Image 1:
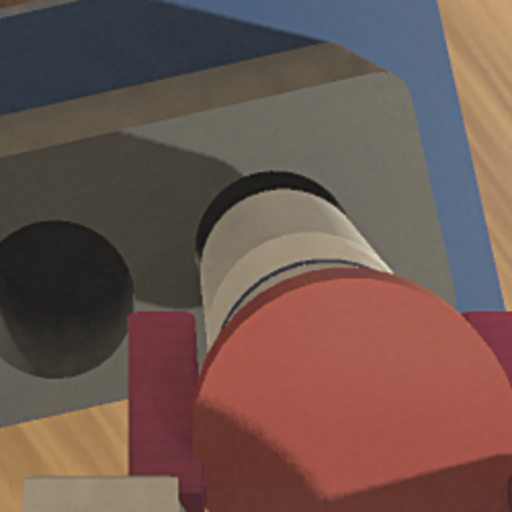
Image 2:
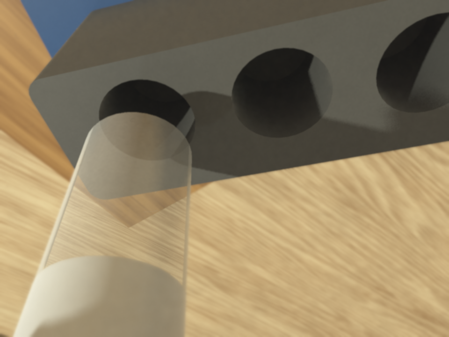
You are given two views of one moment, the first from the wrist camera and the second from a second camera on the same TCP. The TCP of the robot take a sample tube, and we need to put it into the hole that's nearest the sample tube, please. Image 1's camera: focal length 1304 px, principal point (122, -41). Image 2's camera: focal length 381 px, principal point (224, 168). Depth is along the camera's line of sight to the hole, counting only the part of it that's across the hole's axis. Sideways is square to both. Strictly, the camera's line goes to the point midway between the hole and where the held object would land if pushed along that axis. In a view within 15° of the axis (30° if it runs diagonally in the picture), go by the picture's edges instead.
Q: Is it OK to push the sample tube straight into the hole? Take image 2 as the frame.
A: No. Tilt the sample tube's rear end 3 degrees left and 2 degrees towards the camera, pivoting on its tip. Then slide it straight in.
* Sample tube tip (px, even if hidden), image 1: (283, 272)
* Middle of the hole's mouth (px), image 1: (274, 250)
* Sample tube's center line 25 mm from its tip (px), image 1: (299, 308)
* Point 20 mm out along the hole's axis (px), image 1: (289, 281)
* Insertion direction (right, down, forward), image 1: [0.00, -0.02, 1.00]
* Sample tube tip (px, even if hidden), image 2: (139, 153)
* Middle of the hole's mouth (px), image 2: (147, 123)
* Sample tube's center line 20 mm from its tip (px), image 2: (128, 211)
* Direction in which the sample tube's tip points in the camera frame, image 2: [-0.04, -0.68, 0.73]
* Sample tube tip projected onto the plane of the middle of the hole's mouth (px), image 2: (148, 122)
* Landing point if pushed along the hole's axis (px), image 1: (273, 250)
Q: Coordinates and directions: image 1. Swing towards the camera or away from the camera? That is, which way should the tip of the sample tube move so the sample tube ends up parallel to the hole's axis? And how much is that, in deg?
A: 4 degrees towards
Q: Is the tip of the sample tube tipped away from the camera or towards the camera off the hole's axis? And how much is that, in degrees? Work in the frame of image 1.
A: 4 degrees away
